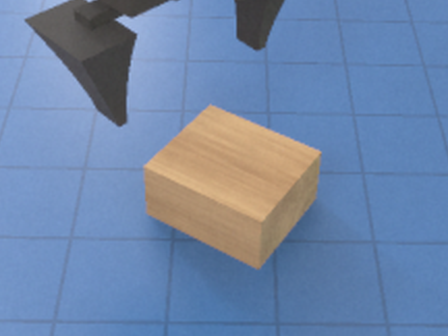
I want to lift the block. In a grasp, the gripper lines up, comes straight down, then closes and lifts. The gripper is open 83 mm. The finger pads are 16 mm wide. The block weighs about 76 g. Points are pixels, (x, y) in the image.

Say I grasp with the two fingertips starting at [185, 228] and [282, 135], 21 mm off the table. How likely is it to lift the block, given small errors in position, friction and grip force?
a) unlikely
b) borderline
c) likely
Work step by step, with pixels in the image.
Way in: clear.
The fingers overlap it by 12 mm from their tips.
Width at the pads: 58 mm
Once gripped, the pads press on it head-on.
Weight: about 76 g
Center of mass: [233, 183], 2 mm horizontally from the middle of where it's gripped
The pads can hold that.
Answer: c
